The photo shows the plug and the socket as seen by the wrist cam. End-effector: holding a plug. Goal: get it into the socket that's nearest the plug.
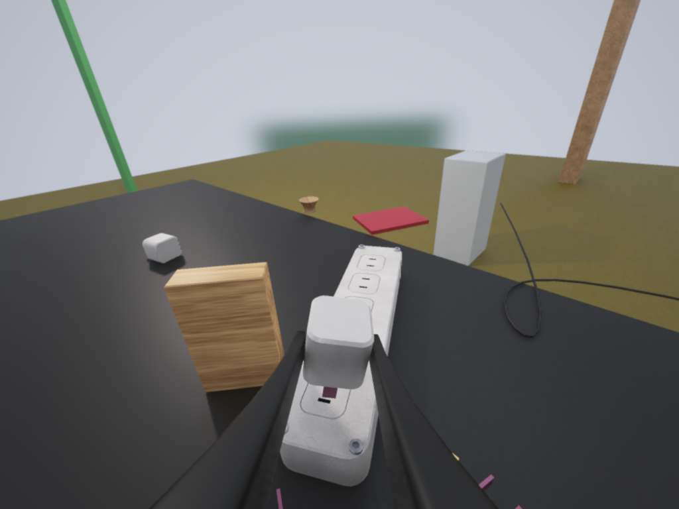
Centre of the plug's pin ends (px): [329, 385]
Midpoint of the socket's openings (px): [327, 390]
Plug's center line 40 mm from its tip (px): [340, 321]
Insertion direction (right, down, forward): [0.05, 0.88, 0.47]
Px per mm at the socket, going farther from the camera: 1.6
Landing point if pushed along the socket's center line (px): [331, 408]

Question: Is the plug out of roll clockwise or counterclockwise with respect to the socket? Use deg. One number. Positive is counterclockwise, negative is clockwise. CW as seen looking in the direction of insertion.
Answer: 14

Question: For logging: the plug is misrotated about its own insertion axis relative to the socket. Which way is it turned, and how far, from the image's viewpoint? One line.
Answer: counterclockwise 14 degrees

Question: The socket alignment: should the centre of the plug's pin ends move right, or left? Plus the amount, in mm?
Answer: Left, 1.2 mm

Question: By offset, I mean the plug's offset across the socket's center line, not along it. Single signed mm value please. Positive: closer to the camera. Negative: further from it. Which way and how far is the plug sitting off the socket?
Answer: 10.7

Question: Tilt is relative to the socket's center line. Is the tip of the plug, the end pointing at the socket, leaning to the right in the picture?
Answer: No
